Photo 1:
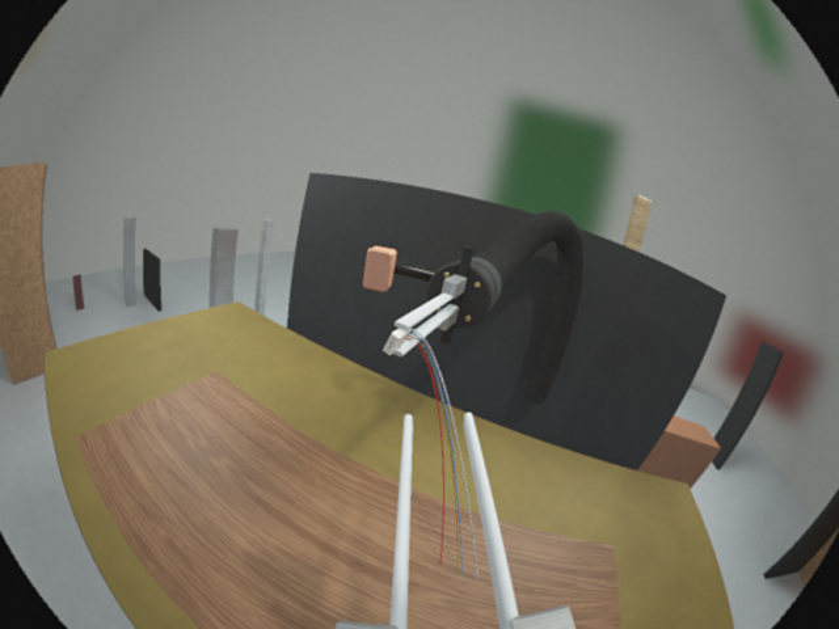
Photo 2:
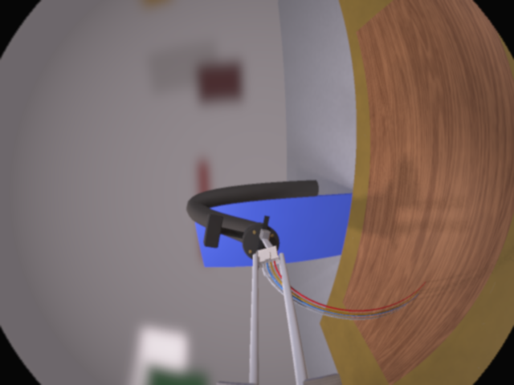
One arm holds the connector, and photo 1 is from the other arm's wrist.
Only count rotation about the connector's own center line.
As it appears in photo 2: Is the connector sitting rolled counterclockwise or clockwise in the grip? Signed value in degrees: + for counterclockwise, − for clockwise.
17
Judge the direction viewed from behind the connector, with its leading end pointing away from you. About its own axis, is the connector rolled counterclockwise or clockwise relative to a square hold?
Counterclockwise
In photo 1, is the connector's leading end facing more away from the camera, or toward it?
Toward
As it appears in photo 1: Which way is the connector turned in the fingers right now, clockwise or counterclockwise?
Clockwise
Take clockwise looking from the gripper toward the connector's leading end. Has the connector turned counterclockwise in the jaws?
Yes
